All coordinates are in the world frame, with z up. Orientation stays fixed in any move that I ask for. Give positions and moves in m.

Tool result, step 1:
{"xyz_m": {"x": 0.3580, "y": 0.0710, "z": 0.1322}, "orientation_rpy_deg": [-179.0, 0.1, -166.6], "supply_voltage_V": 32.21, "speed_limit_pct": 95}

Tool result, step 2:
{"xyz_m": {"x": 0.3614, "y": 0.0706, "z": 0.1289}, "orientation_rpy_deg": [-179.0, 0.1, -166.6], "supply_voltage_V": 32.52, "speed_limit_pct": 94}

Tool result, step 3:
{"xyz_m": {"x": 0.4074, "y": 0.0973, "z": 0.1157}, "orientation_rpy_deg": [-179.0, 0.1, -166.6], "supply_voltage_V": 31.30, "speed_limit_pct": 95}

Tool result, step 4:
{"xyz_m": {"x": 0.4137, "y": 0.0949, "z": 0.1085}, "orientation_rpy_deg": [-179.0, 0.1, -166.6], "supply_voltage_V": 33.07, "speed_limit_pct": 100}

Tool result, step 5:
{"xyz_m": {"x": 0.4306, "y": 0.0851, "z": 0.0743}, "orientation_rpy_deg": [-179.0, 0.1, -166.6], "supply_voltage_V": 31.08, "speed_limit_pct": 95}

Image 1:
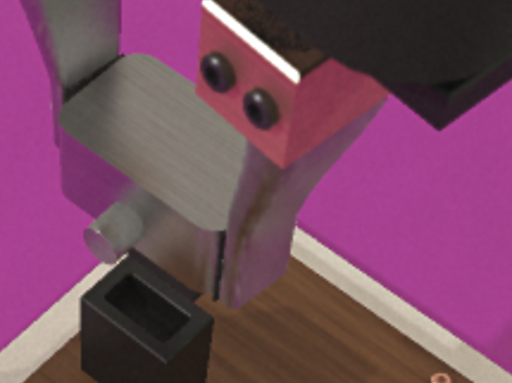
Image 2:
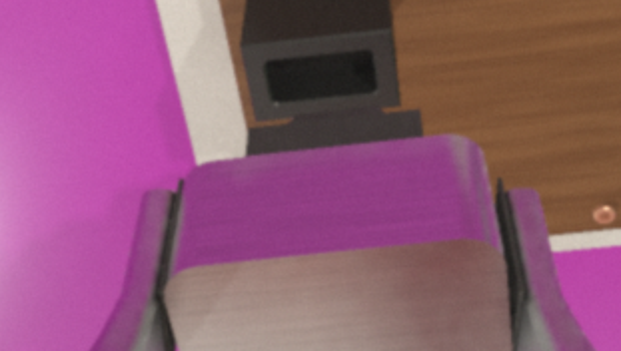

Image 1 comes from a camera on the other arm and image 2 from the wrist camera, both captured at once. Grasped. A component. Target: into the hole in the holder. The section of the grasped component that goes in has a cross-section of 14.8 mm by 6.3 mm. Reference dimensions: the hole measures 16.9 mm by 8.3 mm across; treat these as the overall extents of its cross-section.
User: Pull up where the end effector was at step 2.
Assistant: {"x": 0.3614, "y": 0.0706, "z": 0.1289}
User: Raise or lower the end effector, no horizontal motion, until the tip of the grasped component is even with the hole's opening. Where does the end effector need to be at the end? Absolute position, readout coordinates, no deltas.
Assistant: {"x": 0.4306, "y": 0.0851, "z": 0.0605}
